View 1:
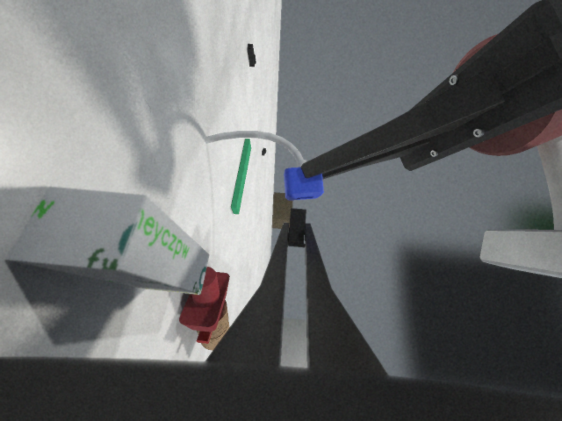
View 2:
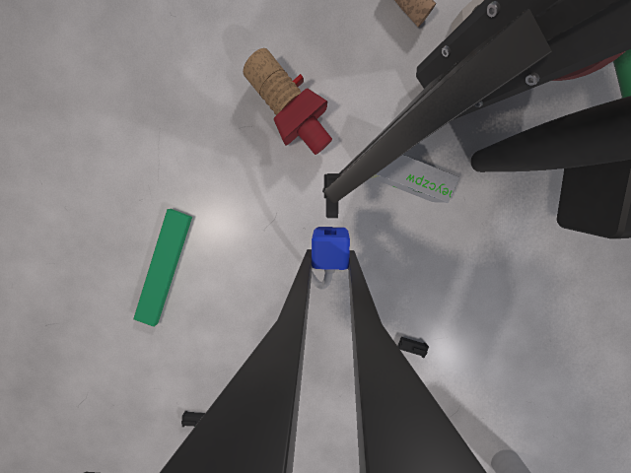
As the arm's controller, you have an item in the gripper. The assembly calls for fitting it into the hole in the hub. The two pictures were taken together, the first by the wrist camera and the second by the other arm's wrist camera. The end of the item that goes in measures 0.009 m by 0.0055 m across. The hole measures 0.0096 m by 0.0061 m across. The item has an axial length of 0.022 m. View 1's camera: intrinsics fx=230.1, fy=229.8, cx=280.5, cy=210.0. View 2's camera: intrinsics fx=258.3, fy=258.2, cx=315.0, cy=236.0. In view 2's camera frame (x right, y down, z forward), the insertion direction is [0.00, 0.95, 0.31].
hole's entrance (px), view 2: [330, 232]
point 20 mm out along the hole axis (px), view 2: [331, 192]
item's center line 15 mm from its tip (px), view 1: [296, 234]
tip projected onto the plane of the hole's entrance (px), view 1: [297, 198]

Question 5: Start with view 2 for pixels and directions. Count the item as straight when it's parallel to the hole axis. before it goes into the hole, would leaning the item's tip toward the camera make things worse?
yes
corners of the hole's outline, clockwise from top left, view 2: [324, 229], [336, 229], [336, 235], [324, 234]
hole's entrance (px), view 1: [305, 197]
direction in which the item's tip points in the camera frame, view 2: [-0.01, 0.99, 0.15]
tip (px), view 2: [331, 217]
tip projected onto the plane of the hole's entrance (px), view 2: [331, 229]

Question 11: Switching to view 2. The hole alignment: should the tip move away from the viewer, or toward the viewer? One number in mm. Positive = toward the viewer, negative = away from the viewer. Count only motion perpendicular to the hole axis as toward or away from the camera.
4.5

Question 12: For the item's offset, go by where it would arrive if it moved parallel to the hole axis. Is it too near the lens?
No
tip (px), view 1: [298, 209]
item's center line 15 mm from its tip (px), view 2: [332, 187]
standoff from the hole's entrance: 6.3 mm
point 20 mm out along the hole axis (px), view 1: [308, 232]
